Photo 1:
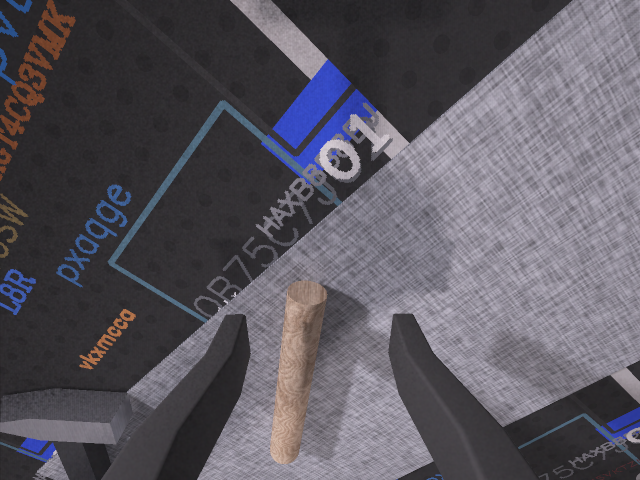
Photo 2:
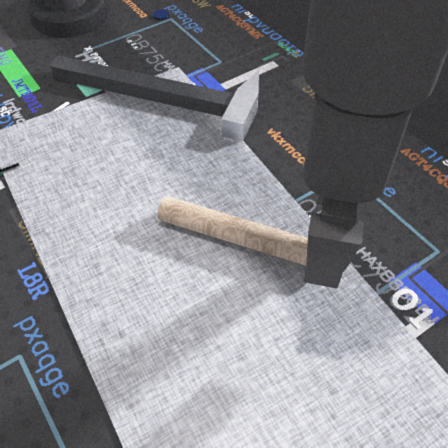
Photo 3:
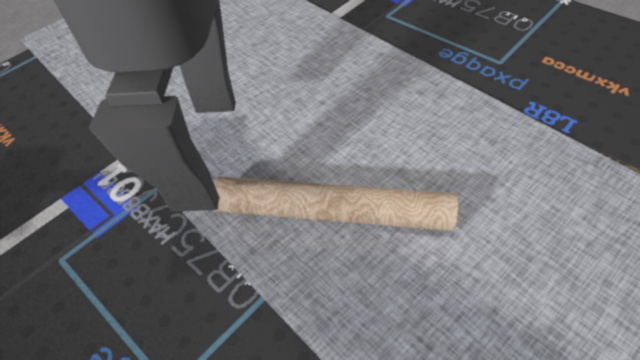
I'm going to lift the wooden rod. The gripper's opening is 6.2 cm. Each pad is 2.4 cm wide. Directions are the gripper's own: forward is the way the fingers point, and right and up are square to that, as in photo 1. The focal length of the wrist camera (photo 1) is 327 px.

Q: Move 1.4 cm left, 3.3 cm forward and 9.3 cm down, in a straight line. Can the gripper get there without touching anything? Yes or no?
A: Yes

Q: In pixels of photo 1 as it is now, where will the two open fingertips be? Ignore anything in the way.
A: (250, 407) and (345, 407)

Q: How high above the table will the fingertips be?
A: 0.9 cm

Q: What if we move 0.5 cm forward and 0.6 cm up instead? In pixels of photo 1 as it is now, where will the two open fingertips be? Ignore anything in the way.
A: (249, 316) and (389, 315)

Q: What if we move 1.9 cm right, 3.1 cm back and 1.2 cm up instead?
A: (282, 374) and (468, 373)
